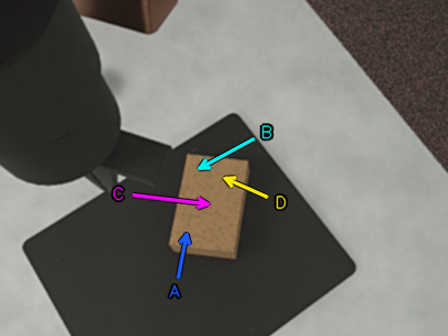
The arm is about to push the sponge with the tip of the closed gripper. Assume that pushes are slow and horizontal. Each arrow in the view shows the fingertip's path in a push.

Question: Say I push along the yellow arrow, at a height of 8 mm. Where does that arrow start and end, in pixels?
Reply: From [266, 196] to [225, 178]

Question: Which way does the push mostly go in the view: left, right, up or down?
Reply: left

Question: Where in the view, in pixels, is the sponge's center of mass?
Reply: [211, 206]

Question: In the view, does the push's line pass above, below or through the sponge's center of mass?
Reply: Above it

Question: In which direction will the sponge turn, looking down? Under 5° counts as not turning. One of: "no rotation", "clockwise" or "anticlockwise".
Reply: anticlockwise
